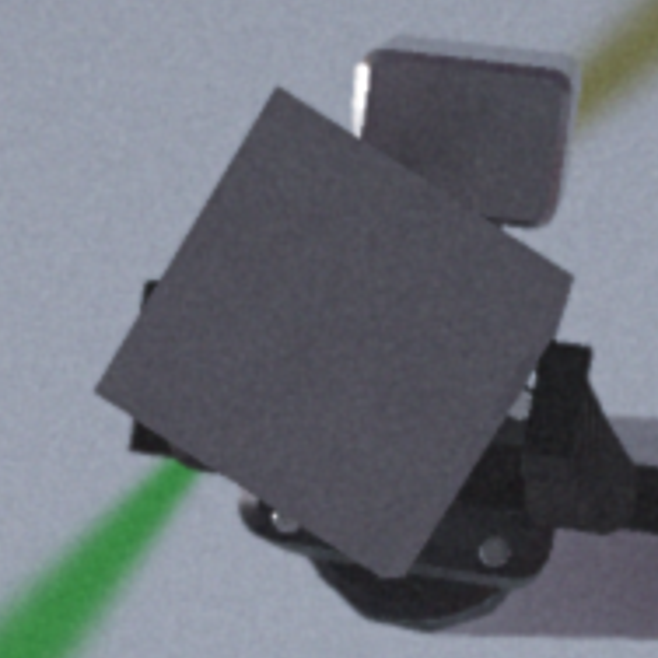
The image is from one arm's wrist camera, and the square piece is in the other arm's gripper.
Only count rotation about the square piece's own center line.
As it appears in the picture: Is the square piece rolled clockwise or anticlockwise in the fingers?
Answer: clockwise

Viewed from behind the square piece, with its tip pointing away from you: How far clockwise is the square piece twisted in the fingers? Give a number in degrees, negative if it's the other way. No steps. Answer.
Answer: -23
